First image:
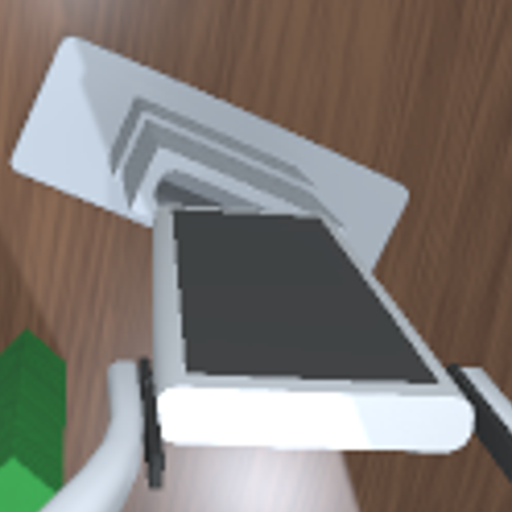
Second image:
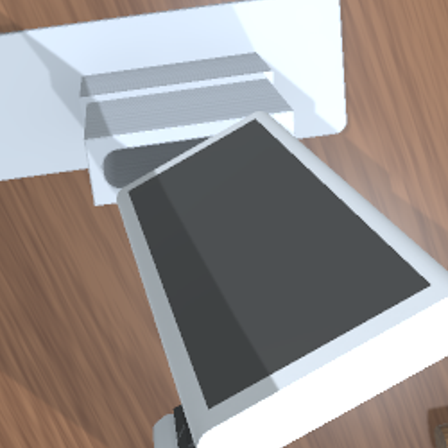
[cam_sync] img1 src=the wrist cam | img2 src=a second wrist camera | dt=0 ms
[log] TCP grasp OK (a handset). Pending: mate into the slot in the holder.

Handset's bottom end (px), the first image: (243, 225)
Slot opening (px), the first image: (241, 220)
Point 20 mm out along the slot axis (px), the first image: (254, 241)
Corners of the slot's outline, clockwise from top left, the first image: (166, 166), (329, 237), (311, 273), (149, 203)
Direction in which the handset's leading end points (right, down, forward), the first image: [0.00, -0.29, 0.96]
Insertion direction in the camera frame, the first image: [-0.08, -0.32, 0.94]
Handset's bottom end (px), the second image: (195, 164)
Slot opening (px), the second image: (193, 159)
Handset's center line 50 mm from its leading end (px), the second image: (235, 224)
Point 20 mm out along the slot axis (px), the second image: (200, 180)
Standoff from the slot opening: 4.9 mm
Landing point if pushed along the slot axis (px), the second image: (194, 159)
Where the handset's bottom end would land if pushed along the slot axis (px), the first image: (240, 220)
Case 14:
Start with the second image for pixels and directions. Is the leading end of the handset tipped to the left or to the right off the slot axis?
Left
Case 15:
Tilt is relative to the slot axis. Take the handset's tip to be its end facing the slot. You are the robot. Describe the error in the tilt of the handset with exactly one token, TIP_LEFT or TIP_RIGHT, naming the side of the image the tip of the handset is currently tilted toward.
TIP_LEFT
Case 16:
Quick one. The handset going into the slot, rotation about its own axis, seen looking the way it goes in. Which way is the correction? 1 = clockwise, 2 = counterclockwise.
1
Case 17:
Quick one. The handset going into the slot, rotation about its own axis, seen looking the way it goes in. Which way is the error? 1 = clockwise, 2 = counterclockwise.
2
